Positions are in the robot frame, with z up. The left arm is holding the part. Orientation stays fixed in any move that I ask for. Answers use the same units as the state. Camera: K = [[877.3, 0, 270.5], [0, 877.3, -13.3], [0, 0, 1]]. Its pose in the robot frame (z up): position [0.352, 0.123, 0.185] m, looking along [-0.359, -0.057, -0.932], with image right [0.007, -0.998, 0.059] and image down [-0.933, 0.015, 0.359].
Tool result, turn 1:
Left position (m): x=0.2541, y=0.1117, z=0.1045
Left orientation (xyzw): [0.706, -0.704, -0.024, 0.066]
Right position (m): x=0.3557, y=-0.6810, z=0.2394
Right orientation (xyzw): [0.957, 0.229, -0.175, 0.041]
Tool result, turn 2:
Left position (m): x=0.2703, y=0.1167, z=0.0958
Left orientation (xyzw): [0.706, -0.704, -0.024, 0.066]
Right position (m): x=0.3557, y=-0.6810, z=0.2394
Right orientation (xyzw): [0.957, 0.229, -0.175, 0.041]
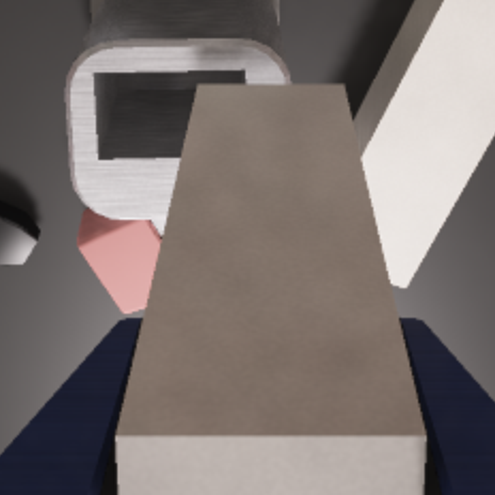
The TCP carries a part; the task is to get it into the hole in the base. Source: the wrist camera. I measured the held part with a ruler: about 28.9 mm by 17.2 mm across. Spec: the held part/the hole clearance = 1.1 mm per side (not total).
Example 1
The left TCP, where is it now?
x=0.2703, y=0.1167, z=0.0958

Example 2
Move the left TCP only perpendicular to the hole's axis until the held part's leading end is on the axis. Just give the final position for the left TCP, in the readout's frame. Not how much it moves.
x=0.2694, y=0.1370, z=0.0959

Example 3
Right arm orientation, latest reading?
[0.957, 0.229, -0.175, 0.041]

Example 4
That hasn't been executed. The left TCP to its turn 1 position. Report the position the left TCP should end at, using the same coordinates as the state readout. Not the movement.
x=0.2541, y=0.1117, z=0.1045
